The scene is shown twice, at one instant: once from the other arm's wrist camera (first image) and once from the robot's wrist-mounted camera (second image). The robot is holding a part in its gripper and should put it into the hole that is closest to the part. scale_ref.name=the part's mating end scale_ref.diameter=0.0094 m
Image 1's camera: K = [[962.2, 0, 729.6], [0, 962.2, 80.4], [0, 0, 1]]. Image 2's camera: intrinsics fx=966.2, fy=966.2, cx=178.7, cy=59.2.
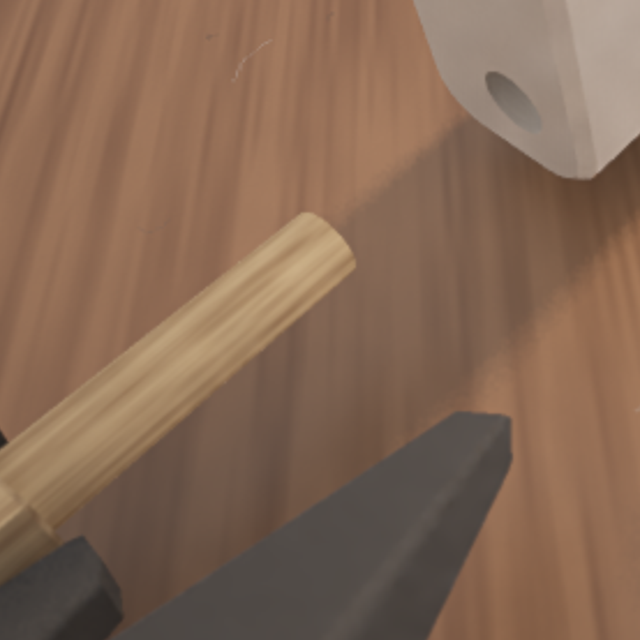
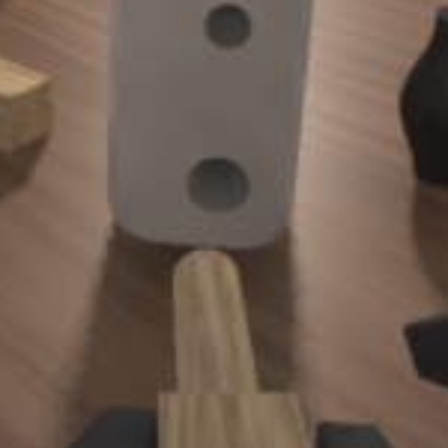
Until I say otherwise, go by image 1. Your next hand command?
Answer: Swing the part's rear end 10° away from the viewer, pivoting on its leading end. Move the part 1.6 mm toward the bottom of the picture and 1.5 mm away from the viewer. Then slide it straight in.
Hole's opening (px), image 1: (513, 102)
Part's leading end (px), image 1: (327, 241)
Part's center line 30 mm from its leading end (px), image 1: (95, 434)
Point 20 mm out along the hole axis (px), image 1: (401, 196)
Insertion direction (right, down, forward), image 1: [0.61, -0.60, 0.52]
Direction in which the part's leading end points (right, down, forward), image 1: [0.52, -0.55, 0.66]
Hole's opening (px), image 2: (217, 185)
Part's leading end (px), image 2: (205, 279)
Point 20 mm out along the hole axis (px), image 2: (211, 250)
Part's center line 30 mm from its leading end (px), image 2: (219, 403)
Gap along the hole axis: 30.6 mm
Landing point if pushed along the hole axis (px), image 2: (216, 175)
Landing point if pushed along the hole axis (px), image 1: (509, 92)
